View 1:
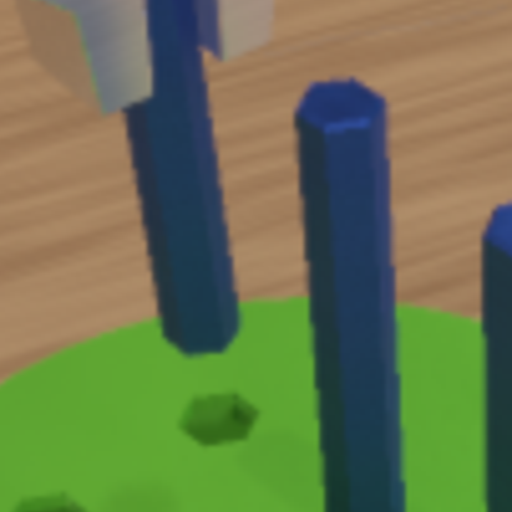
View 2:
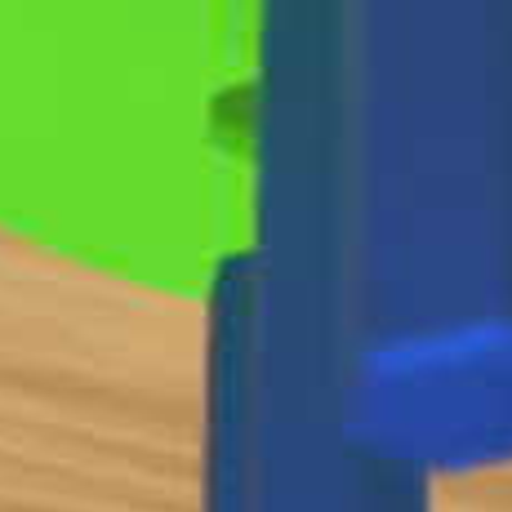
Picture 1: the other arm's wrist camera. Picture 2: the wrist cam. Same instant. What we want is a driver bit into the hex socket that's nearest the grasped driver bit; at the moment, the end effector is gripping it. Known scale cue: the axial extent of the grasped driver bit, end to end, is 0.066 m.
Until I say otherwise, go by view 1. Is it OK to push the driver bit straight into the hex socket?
No. Turn the driver bit 3° anticlockwise, as seen from its rear end. Move the driver bit 0.6 mm to the right. Then push it straight in.
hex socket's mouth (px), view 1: x=218, y=418
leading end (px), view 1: x=203, y=335
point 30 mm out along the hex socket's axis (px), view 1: x=193, y=203
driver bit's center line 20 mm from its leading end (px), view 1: x=178, y=185
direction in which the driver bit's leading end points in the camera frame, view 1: [0.00, 0.70, 0.72]
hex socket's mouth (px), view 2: x=273, y=120
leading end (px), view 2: x=272, y=275
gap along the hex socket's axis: 11.9 mm
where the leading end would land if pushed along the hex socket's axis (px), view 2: x=275, y=128
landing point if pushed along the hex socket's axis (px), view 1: x=212, y=416
